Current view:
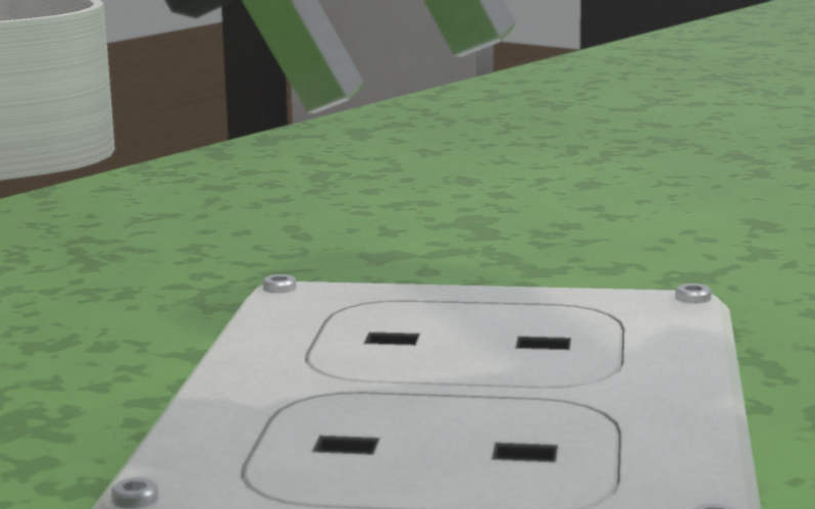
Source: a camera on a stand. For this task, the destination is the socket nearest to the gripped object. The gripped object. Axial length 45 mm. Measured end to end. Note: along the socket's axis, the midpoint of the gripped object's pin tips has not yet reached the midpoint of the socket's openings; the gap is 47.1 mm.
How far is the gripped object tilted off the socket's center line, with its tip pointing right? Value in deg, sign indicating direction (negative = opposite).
+28
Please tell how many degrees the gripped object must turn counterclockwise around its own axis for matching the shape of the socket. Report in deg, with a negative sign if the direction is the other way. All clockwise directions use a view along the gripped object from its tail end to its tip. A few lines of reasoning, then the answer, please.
Across its tip, its midline runs from (318, 108) to (510, 33)
Matched to the socket, that would run from (300, 128) to (523, 14)
So it's rolled about 24° clockwise
So: +24
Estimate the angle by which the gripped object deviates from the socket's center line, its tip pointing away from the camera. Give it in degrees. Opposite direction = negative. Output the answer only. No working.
+3
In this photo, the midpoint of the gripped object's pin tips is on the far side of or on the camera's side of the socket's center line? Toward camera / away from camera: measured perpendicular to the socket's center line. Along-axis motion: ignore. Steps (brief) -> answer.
Tip at (409, 73), socket at (434, 448)
Gap along the axis ≈ 47.1 mm
Pushed straight in, it lands at (416, 463)
Its miss has a component of 15.1 px towards the camera
Scale that way ≈ 3.32 px/mm
Offset = 15.1 / 3.32 = 4.5 mm
So: Camera's side
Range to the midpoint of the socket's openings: 20.0 cm
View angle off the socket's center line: 67 degrees
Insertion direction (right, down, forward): [0.03, 0.95, 0.31]
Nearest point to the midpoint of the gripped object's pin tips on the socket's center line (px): (429, 65)
